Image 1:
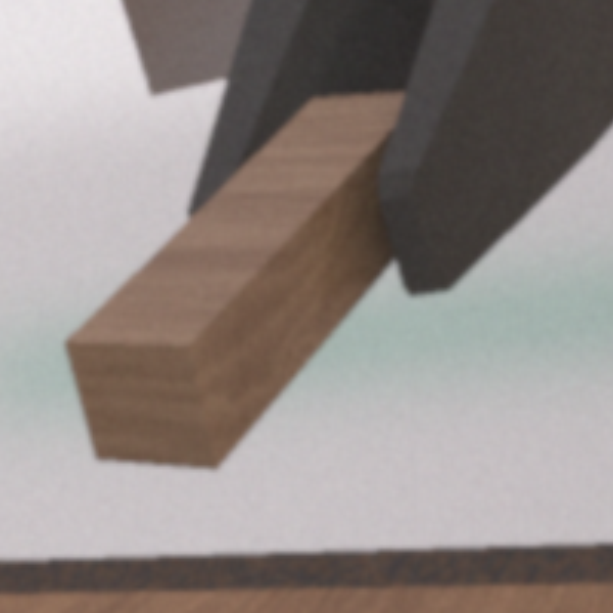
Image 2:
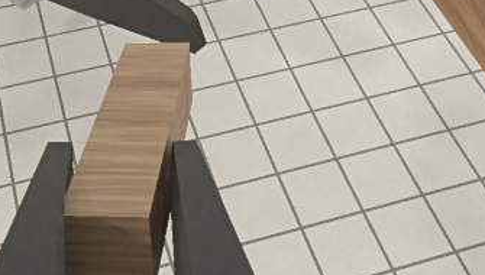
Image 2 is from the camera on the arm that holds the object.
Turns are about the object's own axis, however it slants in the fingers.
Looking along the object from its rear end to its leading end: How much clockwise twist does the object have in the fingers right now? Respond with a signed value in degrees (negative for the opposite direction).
-5.1
